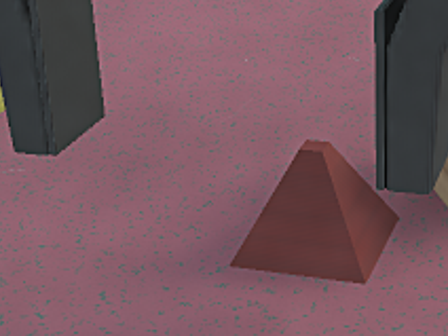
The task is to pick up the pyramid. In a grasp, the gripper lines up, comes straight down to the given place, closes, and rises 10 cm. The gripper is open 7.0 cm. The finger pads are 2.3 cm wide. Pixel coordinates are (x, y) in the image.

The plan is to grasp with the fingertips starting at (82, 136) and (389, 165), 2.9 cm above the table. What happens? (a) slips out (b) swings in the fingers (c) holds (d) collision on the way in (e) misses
e
